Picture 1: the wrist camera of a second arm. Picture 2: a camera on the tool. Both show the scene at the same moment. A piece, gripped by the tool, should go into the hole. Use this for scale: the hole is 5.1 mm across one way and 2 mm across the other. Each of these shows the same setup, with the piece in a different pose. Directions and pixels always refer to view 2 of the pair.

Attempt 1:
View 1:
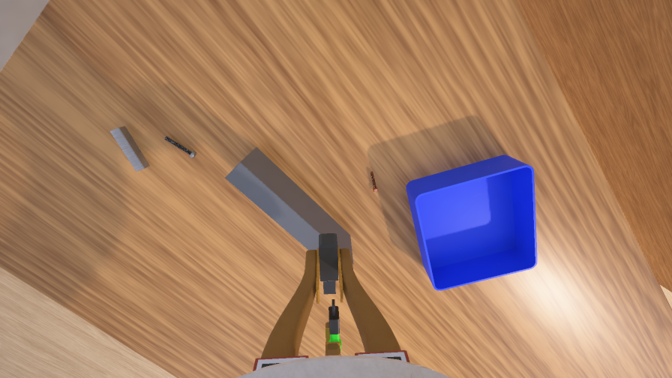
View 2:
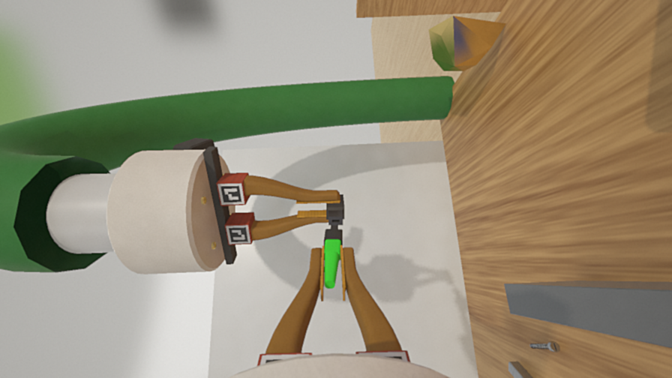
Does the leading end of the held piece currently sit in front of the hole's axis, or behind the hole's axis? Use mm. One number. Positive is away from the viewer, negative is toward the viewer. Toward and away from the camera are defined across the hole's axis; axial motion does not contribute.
-2.0

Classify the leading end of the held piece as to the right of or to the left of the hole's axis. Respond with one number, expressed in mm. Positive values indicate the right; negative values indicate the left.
-0.9

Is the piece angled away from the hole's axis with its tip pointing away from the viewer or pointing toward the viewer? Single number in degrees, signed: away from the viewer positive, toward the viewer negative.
1

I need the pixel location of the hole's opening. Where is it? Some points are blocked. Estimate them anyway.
(335, 221)

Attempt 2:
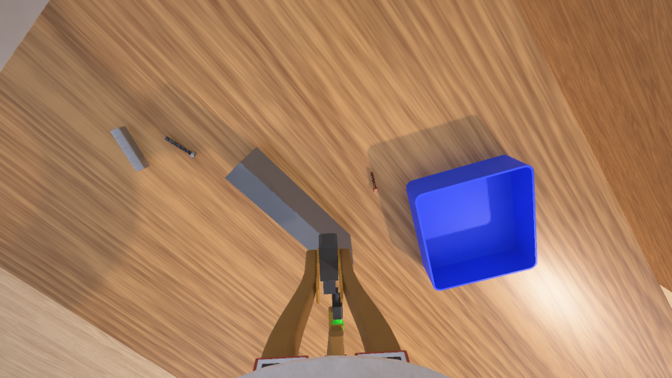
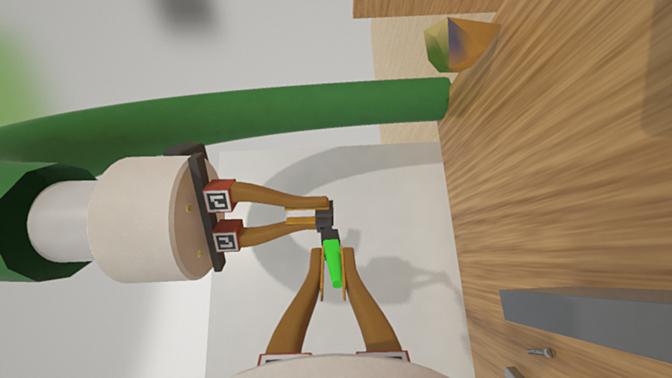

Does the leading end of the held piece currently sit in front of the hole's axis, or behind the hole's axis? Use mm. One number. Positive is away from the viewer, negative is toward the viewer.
-4.2

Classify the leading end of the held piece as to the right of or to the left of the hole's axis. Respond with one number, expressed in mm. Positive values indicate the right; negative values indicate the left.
2.6

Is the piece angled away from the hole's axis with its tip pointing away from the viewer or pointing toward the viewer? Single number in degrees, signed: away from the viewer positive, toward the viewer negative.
1

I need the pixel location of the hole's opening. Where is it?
(324, 228)

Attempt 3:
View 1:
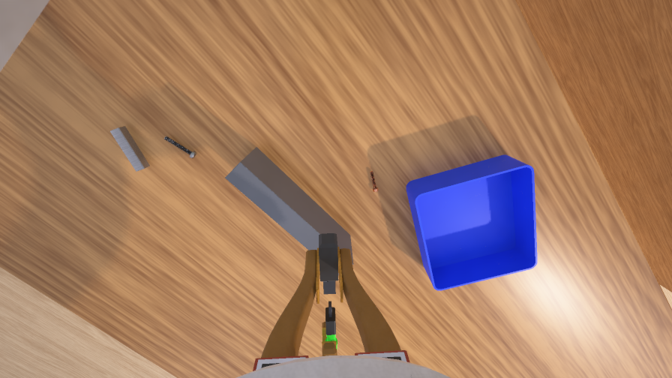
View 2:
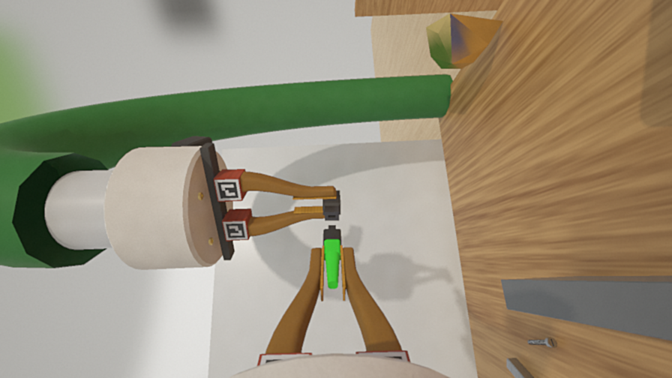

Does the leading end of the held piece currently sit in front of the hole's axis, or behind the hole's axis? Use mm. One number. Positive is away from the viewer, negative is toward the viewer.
0.0

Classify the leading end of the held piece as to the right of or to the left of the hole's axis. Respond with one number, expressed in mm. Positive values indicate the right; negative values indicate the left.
0.0

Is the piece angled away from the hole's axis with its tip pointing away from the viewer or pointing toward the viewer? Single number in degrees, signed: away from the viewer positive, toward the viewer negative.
0

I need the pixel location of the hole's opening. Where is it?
(331, 216)

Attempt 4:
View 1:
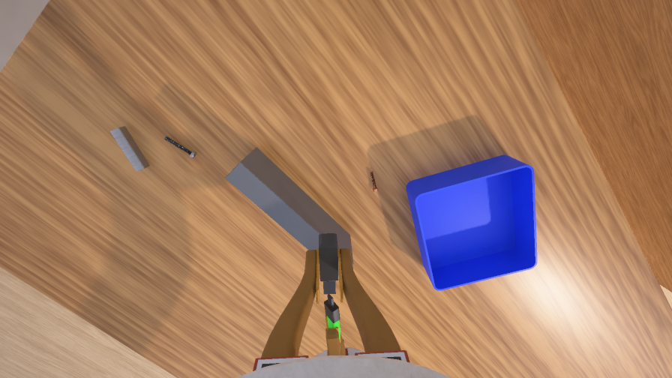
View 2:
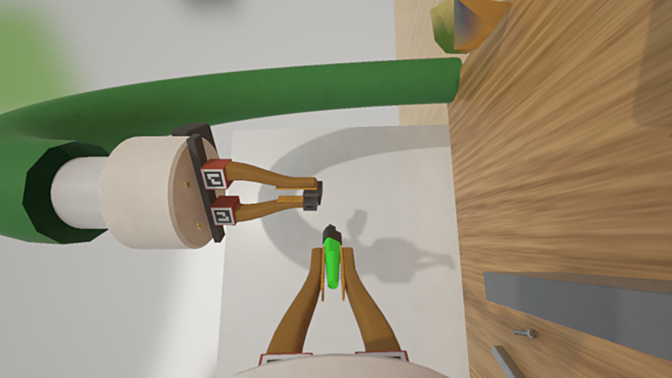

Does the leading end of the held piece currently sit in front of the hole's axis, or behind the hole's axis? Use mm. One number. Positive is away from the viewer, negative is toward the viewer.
-3.1

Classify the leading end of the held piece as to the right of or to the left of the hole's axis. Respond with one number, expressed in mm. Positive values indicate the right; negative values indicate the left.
16.5

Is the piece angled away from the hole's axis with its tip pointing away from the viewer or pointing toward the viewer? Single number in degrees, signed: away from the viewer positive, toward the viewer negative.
5

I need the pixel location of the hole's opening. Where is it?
(309, 207)
